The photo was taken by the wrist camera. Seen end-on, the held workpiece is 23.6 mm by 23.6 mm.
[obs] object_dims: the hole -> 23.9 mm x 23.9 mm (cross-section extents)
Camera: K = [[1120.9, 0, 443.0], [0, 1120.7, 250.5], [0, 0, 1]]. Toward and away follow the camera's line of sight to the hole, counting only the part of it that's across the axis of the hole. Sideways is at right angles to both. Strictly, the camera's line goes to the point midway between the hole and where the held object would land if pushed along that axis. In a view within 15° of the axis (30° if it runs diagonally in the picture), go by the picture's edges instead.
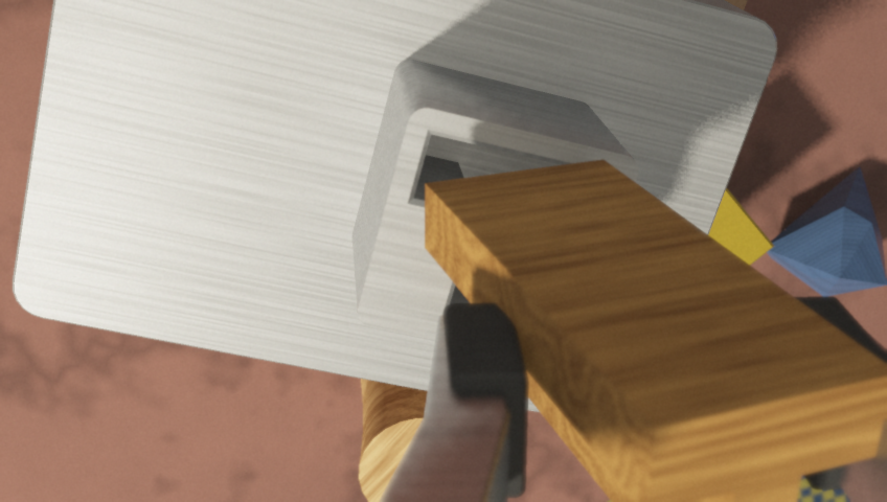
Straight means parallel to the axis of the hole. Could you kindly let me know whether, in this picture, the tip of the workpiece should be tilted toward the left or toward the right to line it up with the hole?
The tip should be tilted toward the right.
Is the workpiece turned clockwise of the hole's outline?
No.
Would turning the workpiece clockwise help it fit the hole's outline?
Yes.
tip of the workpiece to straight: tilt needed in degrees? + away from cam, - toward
+9°
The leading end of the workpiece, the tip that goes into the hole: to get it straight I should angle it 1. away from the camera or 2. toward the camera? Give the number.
1
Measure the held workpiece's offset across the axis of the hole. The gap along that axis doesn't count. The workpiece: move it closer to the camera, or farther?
Closer
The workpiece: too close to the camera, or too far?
Too far
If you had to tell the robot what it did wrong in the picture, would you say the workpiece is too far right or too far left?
I'd say it's too far right.
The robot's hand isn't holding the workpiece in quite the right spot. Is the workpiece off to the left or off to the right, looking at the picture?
It's off to the right.
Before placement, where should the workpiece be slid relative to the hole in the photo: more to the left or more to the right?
It should be slid more to the left.
